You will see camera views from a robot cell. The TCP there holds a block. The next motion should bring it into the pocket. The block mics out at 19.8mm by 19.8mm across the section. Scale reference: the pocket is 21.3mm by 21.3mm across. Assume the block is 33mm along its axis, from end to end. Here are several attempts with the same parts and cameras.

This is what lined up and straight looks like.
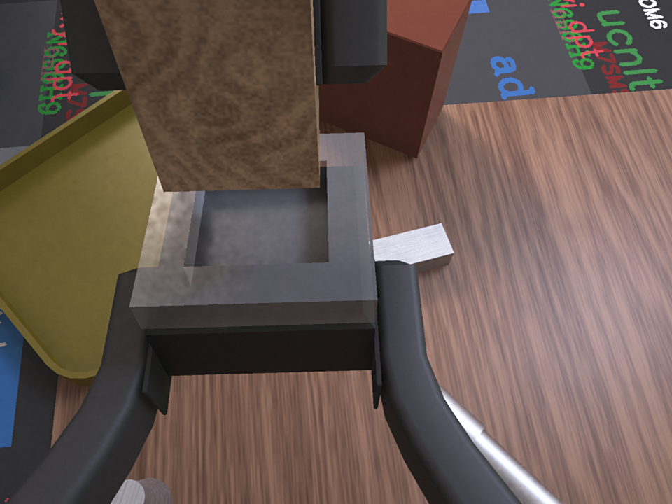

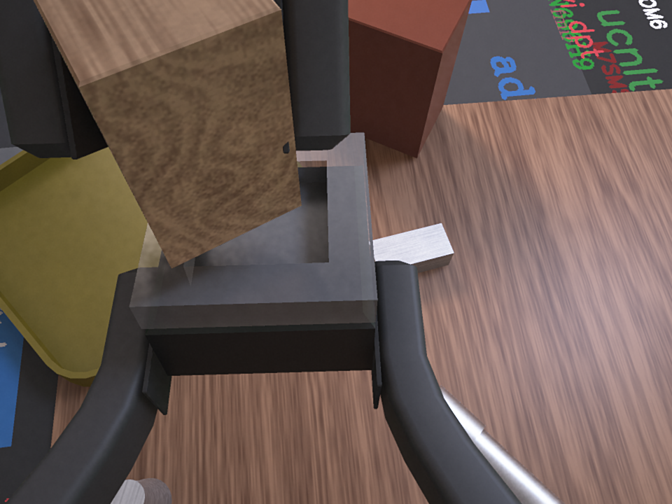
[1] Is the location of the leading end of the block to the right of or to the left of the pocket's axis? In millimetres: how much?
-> Left, 6.7 mm

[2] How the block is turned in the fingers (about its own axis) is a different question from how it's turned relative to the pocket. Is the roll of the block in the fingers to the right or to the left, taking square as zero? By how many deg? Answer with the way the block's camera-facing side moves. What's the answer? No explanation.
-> Right, 29°

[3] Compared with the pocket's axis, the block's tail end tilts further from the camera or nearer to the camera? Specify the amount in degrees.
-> Nearer, 6°

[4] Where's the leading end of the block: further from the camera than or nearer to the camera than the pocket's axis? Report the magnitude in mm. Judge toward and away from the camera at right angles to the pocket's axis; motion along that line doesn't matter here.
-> Nearer, 0.4 mm
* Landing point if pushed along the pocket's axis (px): [217, 220]

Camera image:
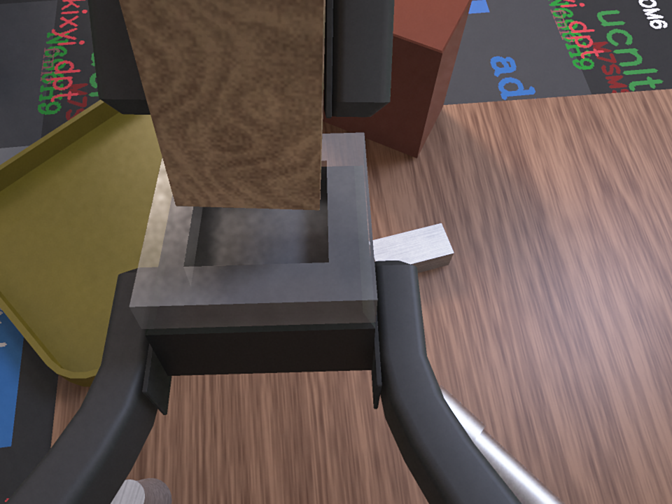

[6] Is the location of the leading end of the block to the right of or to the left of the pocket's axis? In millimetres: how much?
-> Right, 0.5 mm

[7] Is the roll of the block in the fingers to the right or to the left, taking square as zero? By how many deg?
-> Left, 2°

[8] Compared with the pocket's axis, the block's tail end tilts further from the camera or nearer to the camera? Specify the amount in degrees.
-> Nearer, 1°

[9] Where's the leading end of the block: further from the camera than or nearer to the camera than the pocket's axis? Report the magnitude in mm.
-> Further, 2.5 mm
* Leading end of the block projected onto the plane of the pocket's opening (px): [261, 197]
